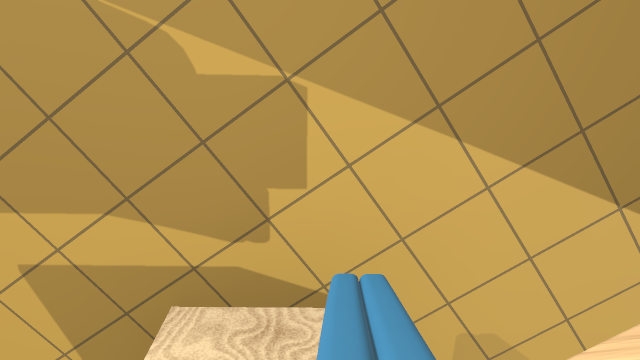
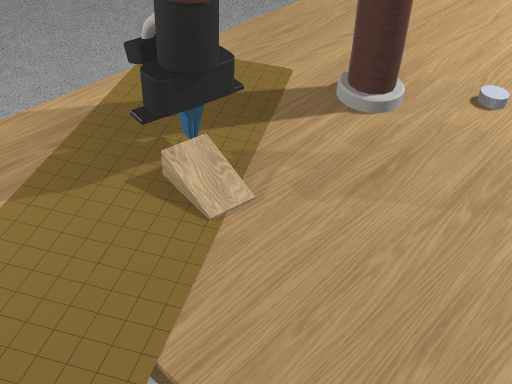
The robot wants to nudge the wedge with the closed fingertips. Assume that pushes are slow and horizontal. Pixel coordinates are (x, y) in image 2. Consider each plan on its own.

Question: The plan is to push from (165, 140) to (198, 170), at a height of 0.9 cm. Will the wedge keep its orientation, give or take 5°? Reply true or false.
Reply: true

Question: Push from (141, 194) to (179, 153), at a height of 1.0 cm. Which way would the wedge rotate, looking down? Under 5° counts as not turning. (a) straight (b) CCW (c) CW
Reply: c

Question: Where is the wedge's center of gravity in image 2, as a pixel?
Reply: (201, 172)

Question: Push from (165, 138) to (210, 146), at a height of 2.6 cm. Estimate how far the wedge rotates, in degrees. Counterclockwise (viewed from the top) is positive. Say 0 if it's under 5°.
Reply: -24

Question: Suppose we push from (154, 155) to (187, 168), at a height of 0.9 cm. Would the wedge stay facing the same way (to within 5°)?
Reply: Yes

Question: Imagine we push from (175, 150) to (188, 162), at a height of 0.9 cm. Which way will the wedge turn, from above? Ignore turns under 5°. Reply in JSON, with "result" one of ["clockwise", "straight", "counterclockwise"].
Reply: {"result": "straight"}

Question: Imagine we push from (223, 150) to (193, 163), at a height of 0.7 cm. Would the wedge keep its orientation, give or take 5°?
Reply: No

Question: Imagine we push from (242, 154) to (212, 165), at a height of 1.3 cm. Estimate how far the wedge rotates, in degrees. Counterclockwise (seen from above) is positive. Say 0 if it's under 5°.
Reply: 0

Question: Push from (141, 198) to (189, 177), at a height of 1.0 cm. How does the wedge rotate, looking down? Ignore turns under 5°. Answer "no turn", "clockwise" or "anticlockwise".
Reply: no turn

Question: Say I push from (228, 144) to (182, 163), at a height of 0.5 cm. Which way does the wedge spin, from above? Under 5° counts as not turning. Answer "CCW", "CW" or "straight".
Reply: CCW
